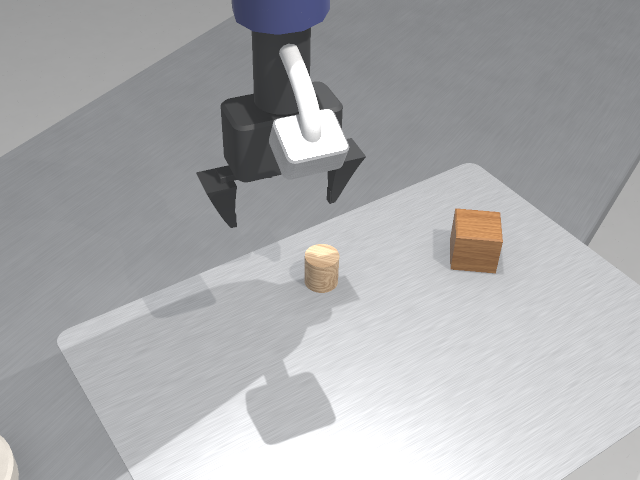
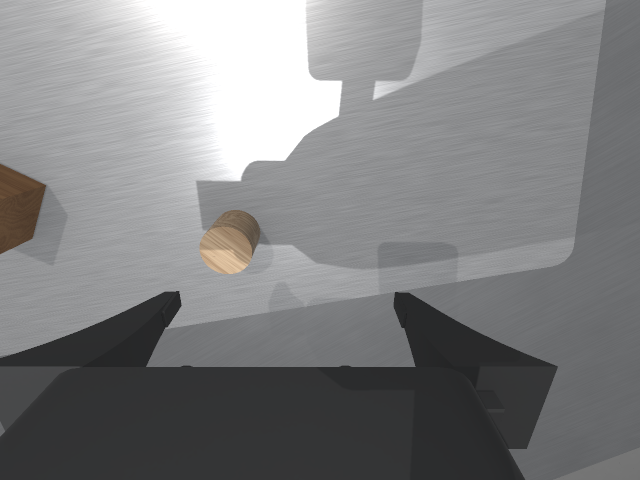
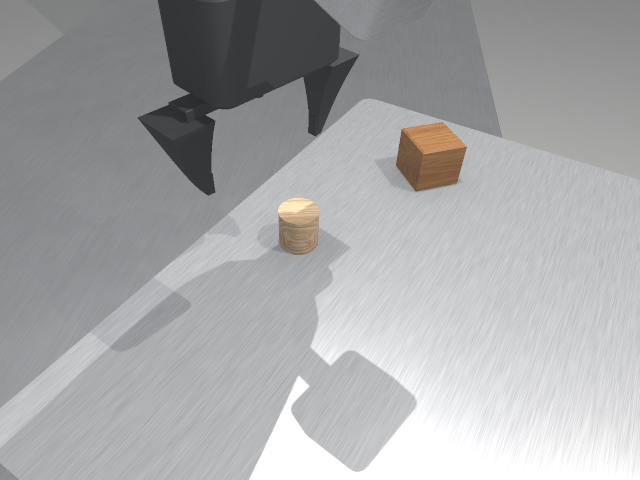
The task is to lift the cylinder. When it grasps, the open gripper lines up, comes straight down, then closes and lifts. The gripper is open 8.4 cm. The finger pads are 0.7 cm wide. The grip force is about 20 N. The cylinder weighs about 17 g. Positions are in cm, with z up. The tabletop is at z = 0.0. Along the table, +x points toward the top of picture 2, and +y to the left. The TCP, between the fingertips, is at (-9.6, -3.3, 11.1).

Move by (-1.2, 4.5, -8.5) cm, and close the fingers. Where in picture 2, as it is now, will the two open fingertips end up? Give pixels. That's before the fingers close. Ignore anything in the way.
(162, 242) and (293, 243)

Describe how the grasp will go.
It's held firmly, and lifts cleanly.

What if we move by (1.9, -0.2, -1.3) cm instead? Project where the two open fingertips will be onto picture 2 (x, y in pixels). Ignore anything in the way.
(189, 241) and (395, 242)

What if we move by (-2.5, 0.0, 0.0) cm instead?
(190, 349) and (388, 349)

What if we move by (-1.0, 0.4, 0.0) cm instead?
(174, 318) and (381, 319)

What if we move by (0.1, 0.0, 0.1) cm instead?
(178, 297) and (394, 298)
